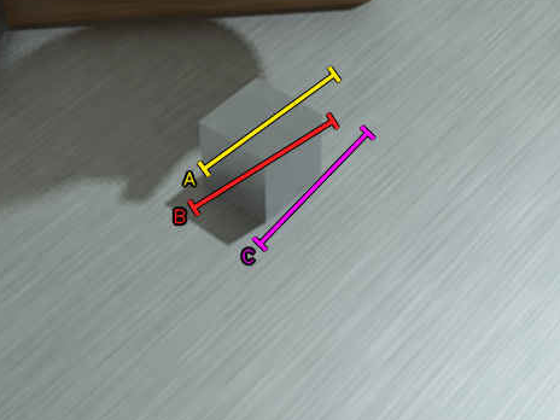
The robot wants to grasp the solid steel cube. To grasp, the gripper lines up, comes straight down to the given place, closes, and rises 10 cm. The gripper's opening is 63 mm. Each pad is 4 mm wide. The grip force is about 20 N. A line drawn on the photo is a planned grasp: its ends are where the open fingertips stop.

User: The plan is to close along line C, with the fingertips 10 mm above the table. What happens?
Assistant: The fingers miss it, and close on air.
